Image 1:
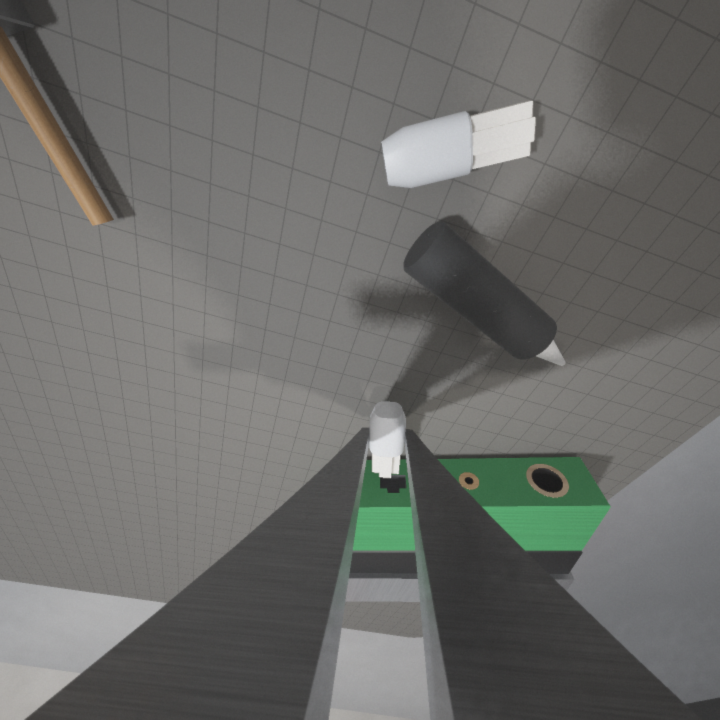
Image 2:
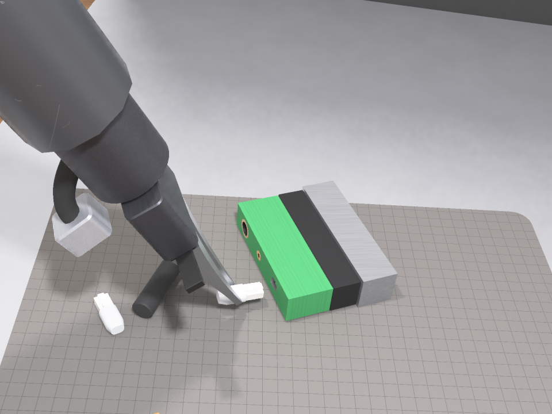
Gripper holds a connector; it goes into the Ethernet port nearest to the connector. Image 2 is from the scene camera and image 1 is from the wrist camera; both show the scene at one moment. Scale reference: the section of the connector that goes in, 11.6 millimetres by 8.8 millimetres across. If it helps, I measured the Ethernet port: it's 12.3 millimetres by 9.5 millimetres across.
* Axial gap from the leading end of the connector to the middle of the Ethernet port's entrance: 12 mm
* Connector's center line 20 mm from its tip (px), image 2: (238, 293)
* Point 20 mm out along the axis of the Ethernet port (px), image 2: (250, 289)
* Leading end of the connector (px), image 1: (385, 466)
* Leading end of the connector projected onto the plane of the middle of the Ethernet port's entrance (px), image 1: (385, 482)
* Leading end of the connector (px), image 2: (261, 289)

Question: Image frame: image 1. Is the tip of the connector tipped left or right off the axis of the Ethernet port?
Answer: Left

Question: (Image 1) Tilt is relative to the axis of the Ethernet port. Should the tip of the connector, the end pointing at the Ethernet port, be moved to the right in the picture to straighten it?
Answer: Yes
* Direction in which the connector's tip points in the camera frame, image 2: [0.94, -0.12, 0.32]
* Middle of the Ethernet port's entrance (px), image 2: (273, 284)
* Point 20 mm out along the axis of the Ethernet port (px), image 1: (392, 454)
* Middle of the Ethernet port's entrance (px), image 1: (392, 481)
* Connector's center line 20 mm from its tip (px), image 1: (386, 438)
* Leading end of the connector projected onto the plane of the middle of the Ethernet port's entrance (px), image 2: (275, 286)
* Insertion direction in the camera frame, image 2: [0.93, -0.18, 0.33]
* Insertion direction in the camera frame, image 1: [0.06, 0.82, 0.57]

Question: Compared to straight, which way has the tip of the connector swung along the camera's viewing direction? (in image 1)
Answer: Away from the camera

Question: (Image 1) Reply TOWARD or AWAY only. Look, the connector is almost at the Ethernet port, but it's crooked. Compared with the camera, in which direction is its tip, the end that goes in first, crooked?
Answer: AWAY
